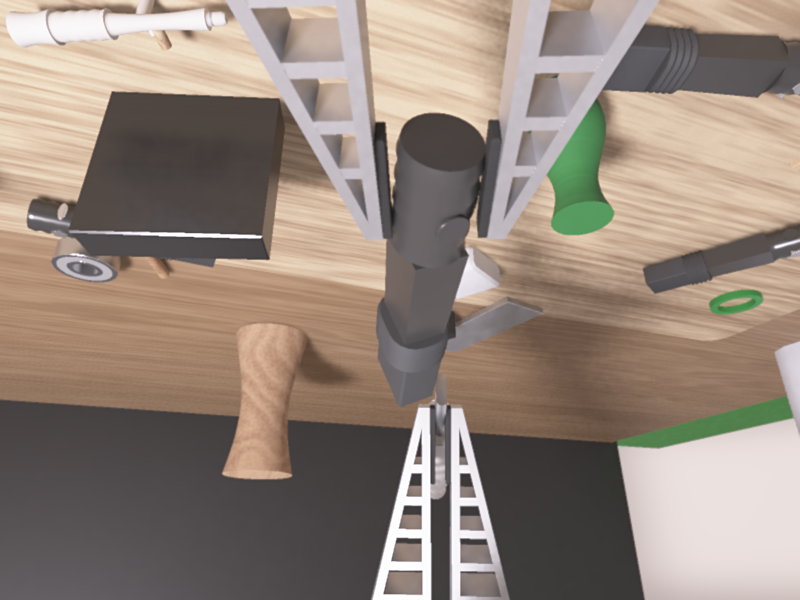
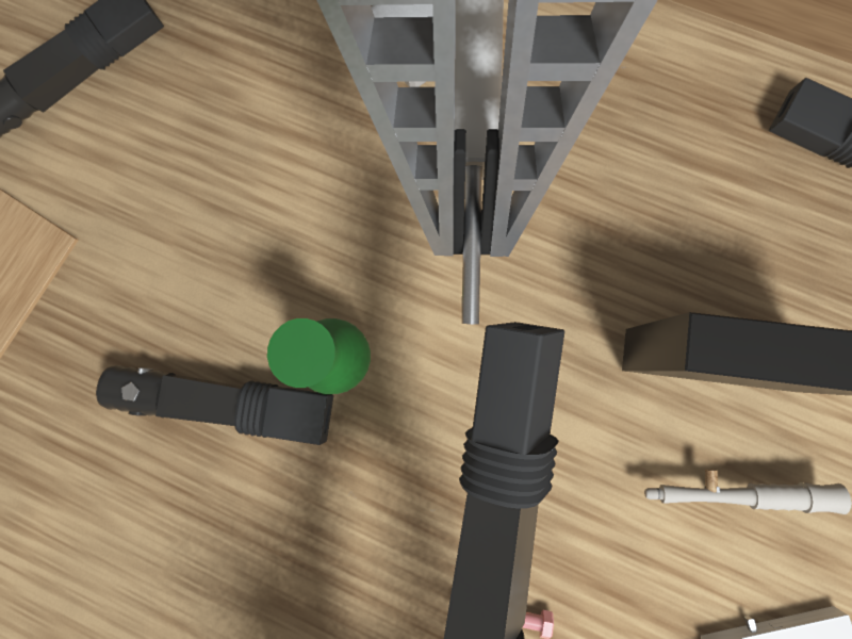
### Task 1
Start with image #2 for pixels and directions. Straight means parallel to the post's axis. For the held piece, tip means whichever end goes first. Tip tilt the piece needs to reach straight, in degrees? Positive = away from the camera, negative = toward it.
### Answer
+3°

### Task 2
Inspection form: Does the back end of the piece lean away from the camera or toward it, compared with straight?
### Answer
The back end leans 3° away from the camera.

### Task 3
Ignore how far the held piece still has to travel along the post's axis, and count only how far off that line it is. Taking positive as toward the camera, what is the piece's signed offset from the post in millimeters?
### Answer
-5.2 mm

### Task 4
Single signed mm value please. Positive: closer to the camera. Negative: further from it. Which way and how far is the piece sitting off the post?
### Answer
-5.2

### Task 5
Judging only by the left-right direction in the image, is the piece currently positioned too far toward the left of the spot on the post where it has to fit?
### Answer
No

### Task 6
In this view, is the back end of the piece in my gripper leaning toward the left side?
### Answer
Yes

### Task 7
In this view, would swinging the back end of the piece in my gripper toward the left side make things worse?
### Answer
Yes
